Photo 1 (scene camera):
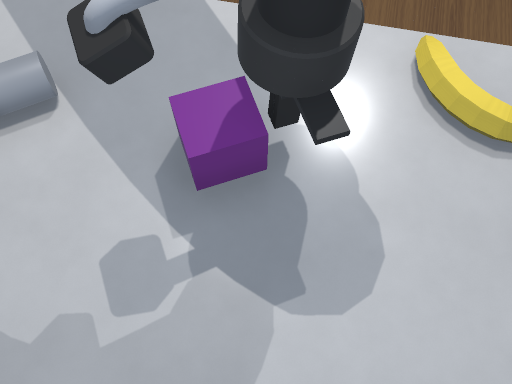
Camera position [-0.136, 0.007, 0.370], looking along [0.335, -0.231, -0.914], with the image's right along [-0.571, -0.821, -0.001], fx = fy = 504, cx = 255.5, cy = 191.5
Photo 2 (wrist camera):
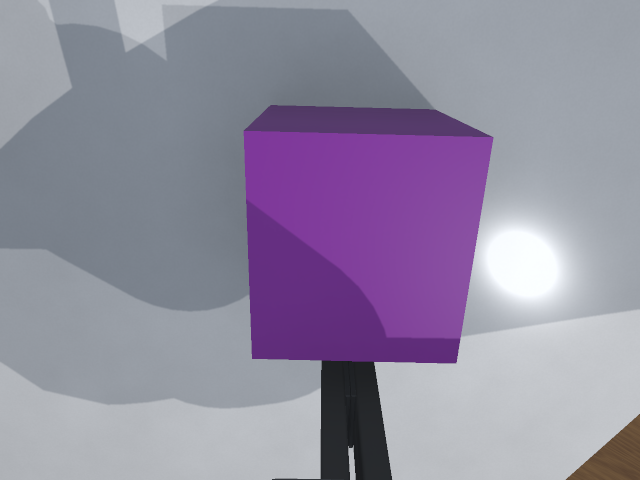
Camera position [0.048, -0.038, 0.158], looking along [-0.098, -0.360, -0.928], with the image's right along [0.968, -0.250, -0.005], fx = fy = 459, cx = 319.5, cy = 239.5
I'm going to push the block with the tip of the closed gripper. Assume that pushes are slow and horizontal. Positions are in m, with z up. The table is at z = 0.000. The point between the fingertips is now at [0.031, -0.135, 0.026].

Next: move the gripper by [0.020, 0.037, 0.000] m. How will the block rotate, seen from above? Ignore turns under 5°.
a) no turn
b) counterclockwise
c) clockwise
b

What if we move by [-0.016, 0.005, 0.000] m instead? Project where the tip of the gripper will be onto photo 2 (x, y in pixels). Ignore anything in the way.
[296, 360]

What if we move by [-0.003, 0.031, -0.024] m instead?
[314, 257]

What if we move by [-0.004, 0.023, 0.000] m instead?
[316, 306]

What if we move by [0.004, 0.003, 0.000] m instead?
[354, 352]

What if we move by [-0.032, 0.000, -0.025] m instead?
[265, 339]

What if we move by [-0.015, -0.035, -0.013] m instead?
[327, 418]
